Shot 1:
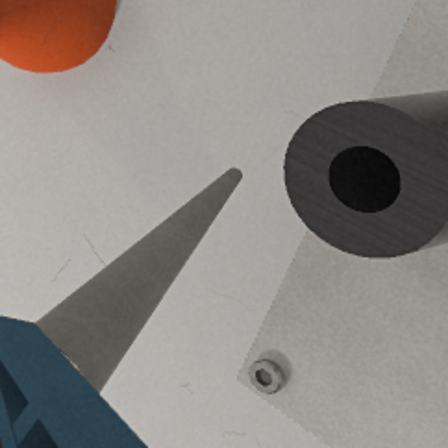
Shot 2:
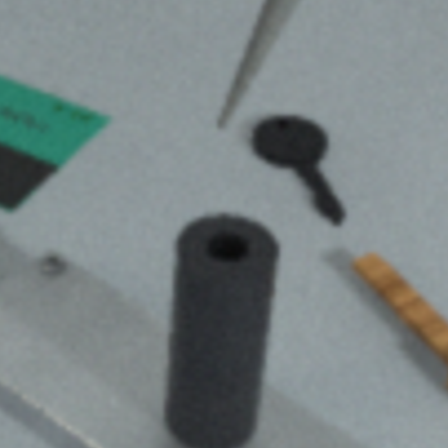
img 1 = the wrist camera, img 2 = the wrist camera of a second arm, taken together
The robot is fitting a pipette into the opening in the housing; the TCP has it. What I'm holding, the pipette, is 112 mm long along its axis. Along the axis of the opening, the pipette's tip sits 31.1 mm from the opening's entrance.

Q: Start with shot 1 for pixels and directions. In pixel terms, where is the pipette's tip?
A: [235, 174]
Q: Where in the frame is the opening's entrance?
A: [363, 179]
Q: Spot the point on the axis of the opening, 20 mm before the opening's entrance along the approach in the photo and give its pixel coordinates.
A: [285, 194]
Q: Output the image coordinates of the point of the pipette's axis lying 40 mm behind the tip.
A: [92, 328]
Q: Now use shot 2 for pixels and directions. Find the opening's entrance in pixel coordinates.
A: [227, 247]
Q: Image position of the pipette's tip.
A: [220, 127]
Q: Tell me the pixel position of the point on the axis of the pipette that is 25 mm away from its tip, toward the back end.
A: [270, 23]
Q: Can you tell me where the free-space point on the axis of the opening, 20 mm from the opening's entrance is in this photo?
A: [234, 173]
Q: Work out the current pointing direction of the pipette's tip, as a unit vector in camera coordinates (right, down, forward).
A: [-0.38, 0.81, 0.45]
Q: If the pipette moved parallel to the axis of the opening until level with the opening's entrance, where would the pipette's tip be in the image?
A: [210, 244]
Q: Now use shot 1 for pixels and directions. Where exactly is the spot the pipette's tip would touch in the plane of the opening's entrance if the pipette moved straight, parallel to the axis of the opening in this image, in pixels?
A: [362, 153]
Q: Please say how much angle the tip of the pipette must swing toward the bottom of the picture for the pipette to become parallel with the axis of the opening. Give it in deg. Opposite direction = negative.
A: 18.8
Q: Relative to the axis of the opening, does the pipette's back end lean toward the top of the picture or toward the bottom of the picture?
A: Down
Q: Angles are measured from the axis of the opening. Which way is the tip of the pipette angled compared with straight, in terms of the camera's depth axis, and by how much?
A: Away from the camera, 5.9°
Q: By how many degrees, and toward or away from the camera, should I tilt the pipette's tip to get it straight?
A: 5.9 degrees, toward the camera.
